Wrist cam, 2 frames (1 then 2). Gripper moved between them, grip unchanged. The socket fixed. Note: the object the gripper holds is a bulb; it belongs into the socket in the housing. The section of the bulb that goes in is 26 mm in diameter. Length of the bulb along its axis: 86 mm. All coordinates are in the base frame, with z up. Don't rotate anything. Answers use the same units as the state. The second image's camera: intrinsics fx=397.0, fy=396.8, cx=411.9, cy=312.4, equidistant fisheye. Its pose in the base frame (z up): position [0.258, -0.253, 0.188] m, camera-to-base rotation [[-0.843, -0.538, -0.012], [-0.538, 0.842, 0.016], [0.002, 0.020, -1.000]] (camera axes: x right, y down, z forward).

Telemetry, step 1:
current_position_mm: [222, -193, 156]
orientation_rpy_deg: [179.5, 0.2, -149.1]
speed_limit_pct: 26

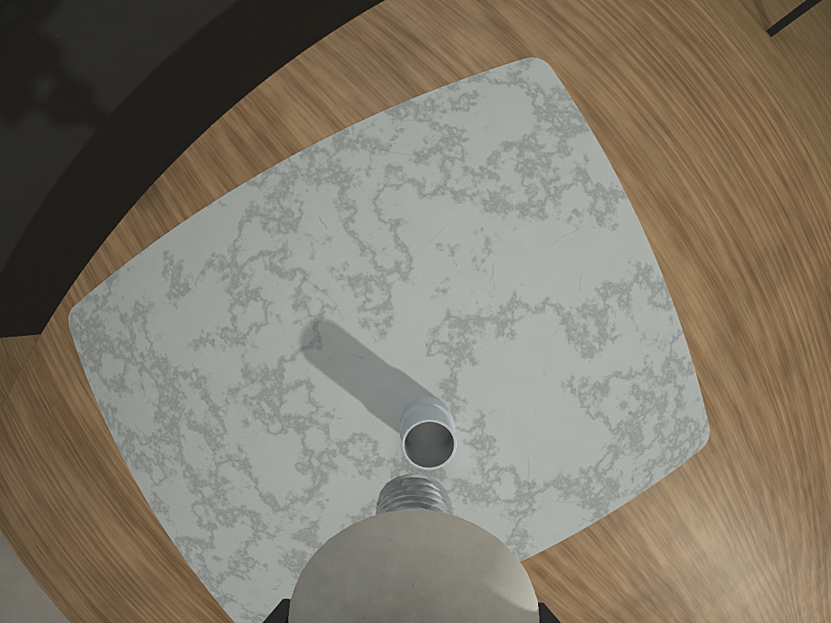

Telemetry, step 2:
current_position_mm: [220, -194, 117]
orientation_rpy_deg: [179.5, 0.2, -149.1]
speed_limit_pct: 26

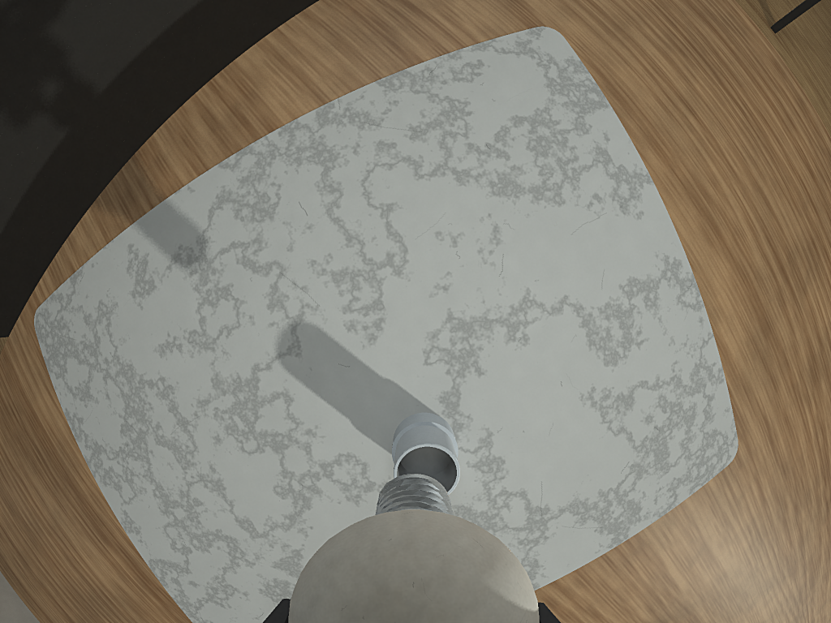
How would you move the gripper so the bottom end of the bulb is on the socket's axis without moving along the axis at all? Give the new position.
[211, -192, 117]
